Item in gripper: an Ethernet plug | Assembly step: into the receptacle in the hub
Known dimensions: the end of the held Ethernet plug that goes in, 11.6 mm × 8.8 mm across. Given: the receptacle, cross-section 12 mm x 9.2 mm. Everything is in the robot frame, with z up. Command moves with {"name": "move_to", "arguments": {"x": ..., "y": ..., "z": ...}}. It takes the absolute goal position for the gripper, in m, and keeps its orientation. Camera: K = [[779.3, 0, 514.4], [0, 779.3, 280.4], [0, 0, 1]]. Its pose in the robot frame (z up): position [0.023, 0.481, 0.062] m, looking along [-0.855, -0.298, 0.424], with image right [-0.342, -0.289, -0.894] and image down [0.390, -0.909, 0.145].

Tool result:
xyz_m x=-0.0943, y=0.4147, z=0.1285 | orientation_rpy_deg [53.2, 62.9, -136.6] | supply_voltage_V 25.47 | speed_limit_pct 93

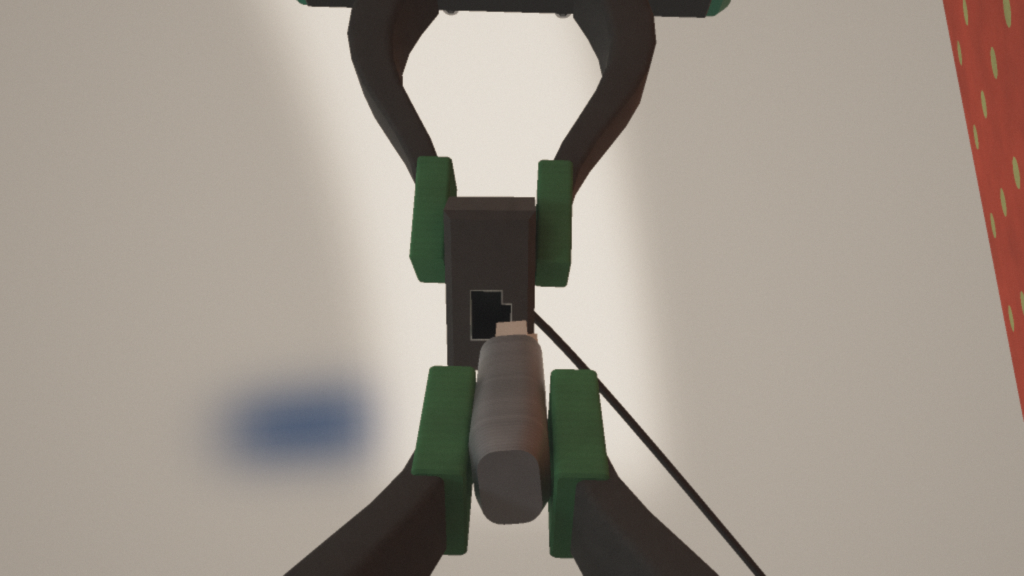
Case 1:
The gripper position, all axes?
x=-0.0943, y=0.4147, z=0.1285
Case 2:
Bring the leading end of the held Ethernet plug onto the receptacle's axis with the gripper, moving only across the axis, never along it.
{"name": "move_to", "arguments": {"x": -0.0925, "y": 0.4202, "z": 0.1333}}
